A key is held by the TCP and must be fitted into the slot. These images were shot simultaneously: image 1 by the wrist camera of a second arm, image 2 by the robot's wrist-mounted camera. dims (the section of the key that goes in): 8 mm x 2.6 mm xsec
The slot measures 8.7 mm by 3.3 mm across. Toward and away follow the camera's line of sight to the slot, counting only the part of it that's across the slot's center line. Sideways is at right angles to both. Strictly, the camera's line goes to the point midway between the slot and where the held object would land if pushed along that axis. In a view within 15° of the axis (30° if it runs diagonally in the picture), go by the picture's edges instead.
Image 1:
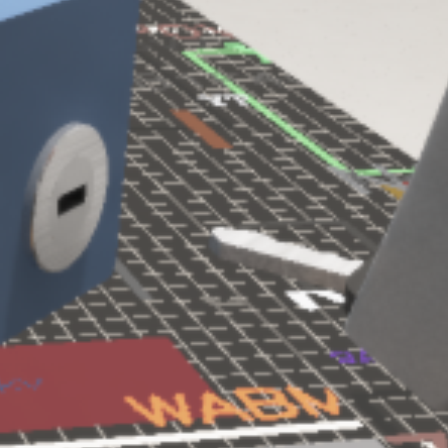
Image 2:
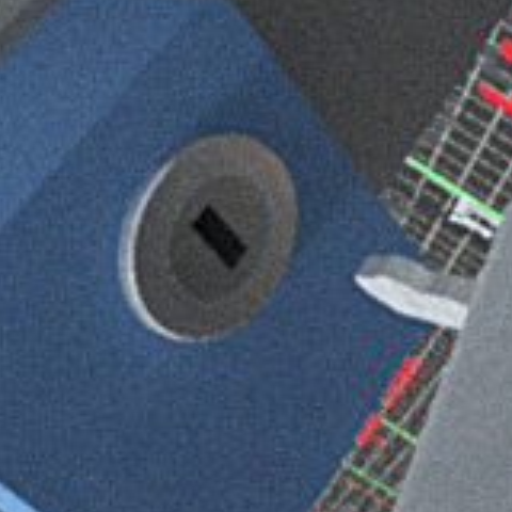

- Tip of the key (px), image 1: [213, 237]
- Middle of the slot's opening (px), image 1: [71, 199]
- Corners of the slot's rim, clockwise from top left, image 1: [58, 197], [86, 182], [84, 202], [56, 217]
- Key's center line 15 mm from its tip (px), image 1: [307, 262]
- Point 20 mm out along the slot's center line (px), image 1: [187, 231]
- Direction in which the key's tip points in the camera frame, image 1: [-0.85, -0.23, 0.48]
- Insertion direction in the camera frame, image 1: [-0.84, -0.23, 0.48]
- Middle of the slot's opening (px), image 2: [220, 237]
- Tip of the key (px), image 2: [366, 273]
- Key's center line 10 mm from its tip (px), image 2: [439, 293]
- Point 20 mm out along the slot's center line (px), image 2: [343, 272]
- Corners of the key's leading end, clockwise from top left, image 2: [368, 256], [379, 269], [365, 290], [354, 277]
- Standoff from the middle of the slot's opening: 24 mm
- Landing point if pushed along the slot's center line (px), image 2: [217, 230]
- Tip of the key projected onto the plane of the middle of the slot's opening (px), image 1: [74, 199]

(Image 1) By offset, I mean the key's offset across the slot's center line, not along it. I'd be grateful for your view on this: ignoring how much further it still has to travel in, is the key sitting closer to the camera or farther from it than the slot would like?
farther

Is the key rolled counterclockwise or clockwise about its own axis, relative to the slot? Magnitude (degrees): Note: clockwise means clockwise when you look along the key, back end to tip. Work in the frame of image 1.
1 deg counterclockwise
